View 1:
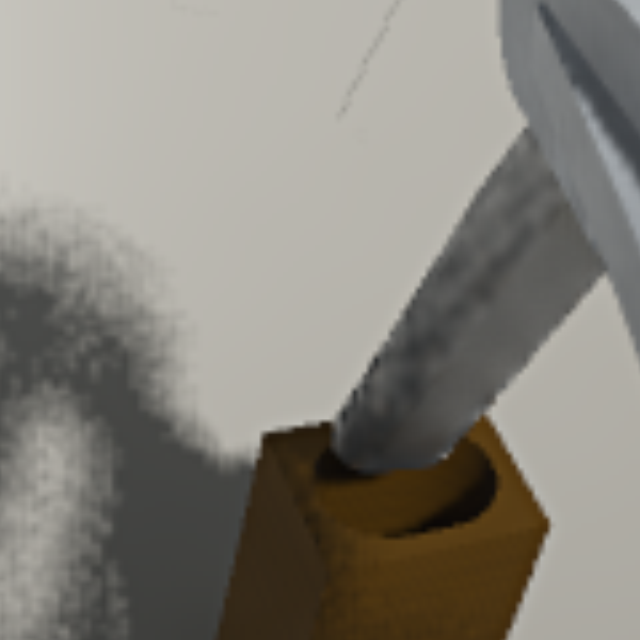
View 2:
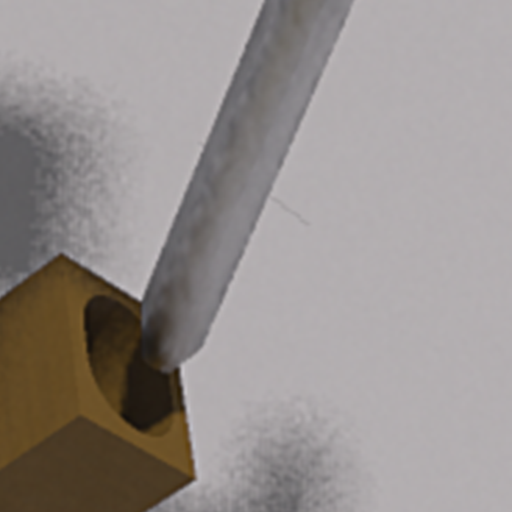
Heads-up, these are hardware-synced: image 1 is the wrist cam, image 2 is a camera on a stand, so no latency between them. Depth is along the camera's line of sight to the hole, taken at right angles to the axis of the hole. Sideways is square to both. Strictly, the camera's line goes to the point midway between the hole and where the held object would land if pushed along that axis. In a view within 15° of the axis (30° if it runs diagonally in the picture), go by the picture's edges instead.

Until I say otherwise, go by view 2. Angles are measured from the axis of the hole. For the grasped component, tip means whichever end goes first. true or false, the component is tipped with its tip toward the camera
false

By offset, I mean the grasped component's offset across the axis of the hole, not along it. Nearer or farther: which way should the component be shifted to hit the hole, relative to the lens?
Nearer

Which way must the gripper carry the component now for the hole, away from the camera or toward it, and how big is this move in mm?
Toward the camera, 2.8 mm.

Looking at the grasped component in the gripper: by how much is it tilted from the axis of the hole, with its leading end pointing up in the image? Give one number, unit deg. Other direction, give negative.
-26

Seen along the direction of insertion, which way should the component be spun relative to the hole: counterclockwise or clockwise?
It should be spun counterclockwise.

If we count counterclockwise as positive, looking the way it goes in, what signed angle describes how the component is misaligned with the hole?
-12°

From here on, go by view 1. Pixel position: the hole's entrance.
(406, 479)

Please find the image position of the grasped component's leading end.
(384, 445)

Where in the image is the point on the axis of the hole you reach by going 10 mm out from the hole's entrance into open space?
(429, 400)

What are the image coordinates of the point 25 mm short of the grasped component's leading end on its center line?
(445, 365)

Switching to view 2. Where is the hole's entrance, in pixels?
(128, 365)

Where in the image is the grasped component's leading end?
(159, 350)

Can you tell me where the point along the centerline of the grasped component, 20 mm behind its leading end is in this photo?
(226, 193)

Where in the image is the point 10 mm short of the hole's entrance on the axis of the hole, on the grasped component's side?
(202, 314)

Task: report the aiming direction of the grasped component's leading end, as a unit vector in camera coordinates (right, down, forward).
[-0.27, 0.73, 0.63]

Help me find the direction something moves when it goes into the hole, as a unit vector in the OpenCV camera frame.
[-0.69, 0.48, 0.54]

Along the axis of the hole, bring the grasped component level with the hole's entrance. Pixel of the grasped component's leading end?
(142, 362)

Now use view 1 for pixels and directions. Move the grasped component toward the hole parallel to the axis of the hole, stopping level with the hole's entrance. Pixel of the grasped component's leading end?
(379, 463)

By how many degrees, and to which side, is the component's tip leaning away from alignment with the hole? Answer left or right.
7 degrees, left
